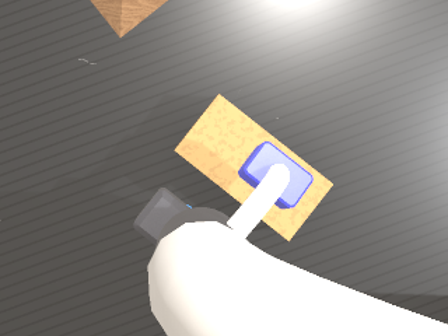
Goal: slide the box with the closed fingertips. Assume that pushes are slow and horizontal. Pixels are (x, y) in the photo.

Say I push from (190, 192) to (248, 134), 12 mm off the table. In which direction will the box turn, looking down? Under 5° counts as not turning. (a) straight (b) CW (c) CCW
b
